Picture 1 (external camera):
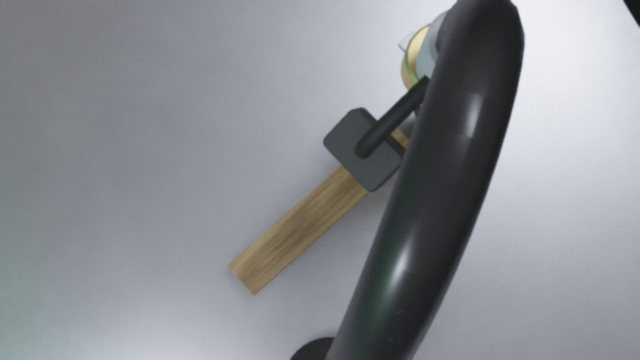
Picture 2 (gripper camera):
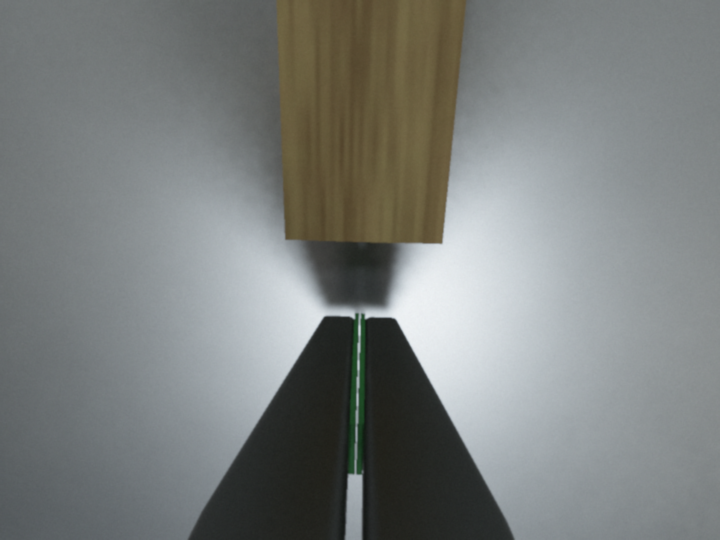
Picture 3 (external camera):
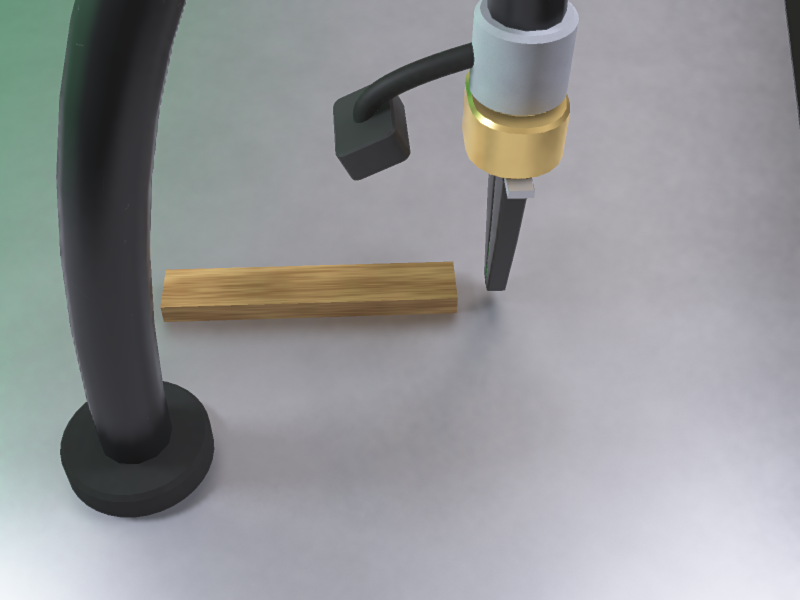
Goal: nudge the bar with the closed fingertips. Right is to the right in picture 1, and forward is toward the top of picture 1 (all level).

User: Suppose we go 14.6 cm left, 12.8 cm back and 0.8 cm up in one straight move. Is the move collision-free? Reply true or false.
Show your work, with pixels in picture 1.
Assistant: Path of the gripper's tip: (425, 116) to (269, 251)
Height above the table: 1.1 cm to 1.9 cm
After 2.2 cm, a finger hits the bar at (397, 128).
Answer: false
